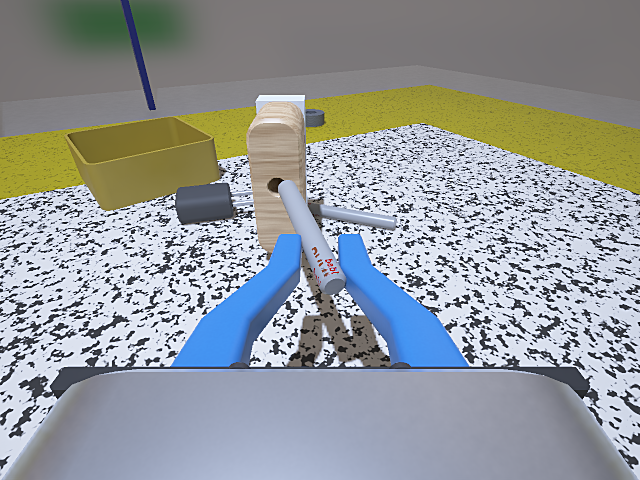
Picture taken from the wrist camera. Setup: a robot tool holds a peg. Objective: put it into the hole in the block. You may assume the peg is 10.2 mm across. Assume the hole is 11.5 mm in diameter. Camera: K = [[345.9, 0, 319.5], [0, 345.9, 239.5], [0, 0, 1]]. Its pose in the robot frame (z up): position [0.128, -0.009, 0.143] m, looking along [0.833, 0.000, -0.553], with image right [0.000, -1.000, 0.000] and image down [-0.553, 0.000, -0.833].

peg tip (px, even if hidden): [286, 187]
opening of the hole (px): [277, 187]
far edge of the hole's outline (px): [275, 196]
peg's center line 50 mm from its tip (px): [311, 239]
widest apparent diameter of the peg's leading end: 14 px
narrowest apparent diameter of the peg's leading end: 12 px
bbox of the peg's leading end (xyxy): [279, 181, 293, 194]
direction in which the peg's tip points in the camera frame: [-0.29, -0.55, 0.78]
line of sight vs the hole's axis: 26°
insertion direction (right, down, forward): [0.00, -0.55, 0.83]
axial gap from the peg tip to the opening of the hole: 14.6 mm
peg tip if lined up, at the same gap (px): [274, 198]
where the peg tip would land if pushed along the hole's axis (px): [288, 176]
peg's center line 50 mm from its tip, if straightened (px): [277, 239]
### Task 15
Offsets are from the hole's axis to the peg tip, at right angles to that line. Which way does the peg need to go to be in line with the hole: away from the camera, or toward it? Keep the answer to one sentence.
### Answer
It needs to go away from the camera.
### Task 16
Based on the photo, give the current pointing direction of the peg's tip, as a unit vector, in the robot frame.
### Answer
[0.96, 0.29, 0.03]
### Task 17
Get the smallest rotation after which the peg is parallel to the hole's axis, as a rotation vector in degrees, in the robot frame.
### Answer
[0, 2, -17]
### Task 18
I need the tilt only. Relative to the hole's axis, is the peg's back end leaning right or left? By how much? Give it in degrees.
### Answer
right, 17°
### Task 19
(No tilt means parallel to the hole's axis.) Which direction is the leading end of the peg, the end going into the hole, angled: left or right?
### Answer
left
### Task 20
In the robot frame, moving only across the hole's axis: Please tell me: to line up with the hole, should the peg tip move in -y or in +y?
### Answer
+y
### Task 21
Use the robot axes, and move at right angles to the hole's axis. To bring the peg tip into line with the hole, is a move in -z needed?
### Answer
yes
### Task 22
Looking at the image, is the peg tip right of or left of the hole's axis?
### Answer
right
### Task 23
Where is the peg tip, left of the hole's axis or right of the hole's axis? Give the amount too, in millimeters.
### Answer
right, 4.9 mm
